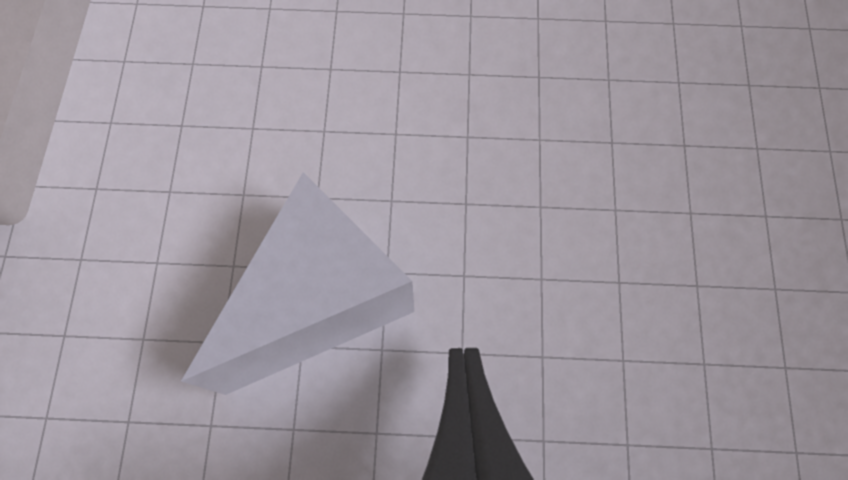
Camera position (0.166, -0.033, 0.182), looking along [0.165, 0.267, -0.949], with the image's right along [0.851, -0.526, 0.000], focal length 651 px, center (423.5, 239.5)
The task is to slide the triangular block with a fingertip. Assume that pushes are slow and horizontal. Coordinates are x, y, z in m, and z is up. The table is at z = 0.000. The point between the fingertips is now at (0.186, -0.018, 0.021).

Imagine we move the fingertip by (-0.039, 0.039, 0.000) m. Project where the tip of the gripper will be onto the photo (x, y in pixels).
(252, 307)

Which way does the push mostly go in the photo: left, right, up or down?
left

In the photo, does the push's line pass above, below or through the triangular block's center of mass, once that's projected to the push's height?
Below it

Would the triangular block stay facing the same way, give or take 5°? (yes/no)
no

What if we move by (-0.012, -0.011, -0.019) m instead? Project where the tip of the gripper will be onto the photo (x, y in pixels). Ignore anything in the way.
(446, 426)

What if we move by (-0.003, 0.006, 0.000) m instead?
(440, 344)

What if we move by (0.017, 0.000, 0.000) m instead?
(521, 320)

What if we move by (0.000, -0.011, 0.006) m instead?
(491, 395)
